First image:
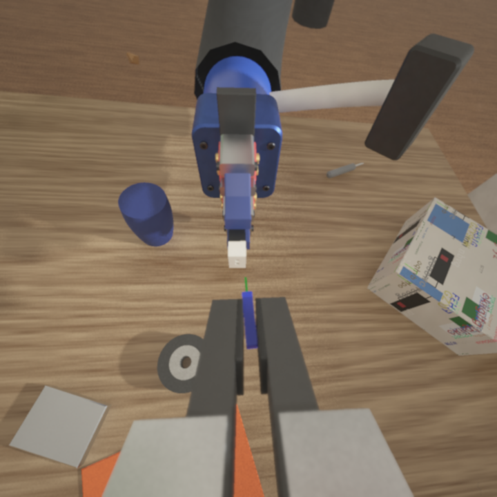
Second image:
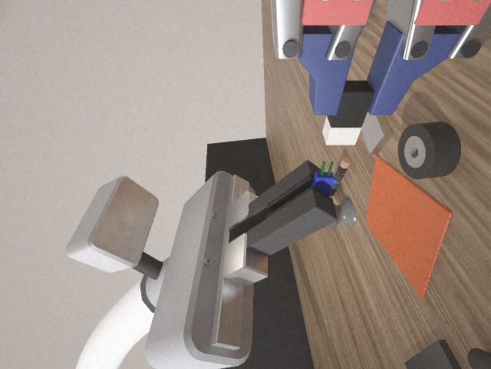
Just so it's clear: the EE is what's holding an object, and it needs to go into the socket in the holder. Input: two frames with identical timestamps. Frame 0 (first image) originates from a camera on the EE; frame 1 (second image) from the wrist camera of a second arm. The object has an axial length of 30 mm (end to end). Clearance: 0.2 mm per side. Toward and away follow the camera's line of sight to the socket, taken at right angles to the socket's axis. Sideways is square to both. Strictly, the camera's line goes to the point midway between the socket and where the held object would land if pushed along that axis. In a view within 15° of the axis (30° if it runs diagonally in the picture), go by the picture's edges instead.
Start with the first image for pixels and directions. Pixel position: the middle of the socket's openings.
(237, 262)
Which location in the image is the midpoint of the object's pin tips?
(245, 279)
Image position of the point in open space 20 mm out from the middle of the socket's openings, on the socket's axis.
(237, 301)
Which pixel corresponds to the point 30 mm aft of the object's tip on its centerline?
(251, 347)
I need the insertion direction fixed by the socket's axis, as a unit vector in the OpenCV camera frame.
[-0.03, -0.85, 0.52]
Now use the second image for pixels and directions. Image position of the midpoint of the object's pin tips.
(328, 162)
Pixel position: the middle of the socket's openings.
(338, 138)
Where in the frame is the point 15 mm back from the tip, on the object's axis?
(321, 186)
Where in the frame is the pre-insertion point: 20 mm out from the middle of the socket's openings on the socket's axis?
(328, 171)
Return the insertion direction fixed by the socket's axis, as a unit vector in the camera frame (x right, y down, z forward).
[0.00, -0.68, -0.73]
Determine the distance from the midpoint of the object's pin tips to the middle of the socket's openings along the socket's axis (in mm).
10 mm
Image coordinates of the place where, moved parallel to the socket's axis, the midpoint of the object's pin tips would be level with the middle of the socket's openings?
(333, 144)
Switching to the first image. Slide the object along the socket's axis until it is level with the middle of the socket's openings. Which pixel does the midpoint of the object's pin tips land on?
(245, 259)
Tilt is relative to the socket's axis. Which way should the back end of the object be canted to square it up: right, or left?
It should be canted left.
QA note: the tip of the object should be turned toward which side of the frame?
Right
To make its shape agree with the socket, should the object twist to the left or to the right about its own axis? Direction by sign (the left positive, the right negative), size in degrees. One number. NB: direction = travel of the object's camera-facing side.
-2
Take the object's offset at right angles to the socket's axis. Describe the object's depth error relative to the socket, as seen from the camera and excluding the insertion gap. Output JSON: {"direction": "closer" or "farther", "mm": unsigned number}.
{"direction": "closer", "mm": 3}
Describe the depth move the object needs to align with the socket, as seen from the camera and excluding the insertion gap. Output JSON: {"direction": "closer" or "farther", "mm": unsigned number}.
{"direction": "farther", "mm": 3}
